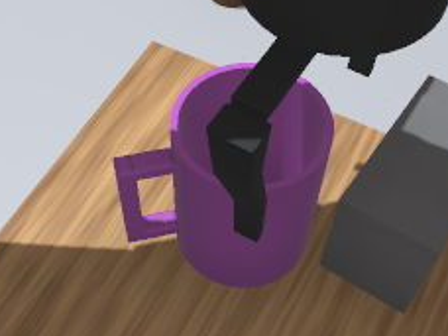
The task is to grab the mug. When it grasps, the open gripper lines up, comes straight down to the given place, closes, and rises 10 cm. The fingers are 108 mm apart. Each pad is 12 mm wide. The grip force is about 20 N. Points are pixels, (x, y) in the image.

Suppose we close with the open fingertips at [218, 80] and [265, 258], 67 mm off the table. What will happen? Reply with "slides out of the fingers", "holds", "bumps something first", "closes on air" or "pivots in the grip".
holds
